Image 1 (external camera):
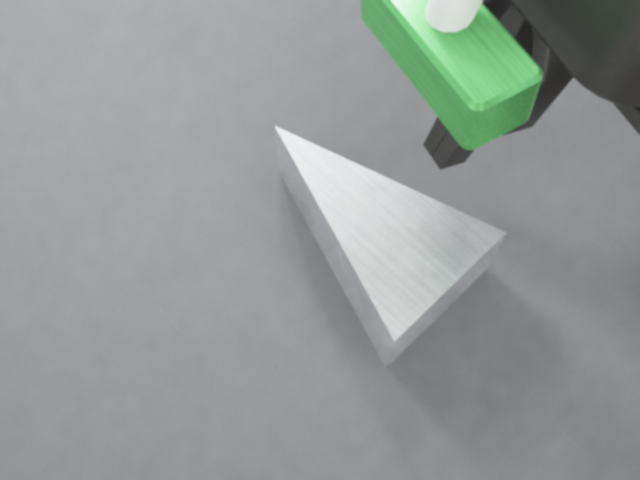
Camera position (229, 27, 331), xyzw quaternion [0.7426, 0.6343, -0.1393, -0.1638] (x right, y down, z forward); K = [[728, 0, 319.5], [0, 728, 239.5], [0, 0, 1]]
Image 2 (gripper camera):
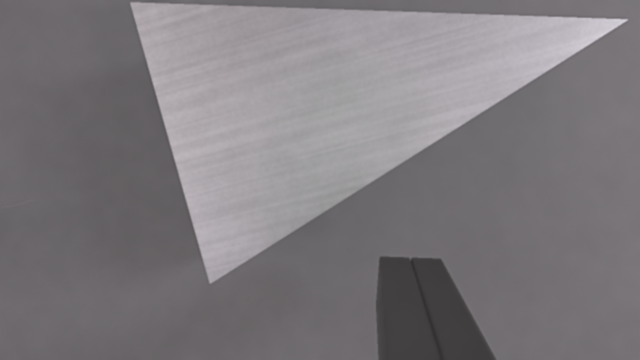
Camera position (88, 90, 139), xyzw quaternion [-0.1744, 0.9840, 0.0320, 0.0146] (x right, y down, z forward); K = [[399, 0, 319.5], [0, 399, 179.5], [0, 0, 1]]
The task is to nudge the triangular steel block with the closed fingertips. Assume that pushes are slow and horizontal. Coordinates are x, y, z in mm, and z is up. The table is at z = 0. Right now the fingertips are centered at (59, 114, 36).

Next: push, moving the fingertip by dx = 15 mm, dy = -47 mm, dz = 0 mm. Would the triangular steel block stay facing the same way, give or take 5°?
No.

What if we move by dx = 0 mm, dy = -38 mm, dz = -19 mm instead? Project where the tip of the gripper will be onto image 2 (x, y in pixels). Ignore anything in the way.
(440, 149)

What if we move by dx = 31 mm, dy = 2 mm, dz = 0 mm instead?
(294, 248)

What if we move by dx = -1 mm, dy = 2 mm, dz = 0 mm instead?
(409, 291)
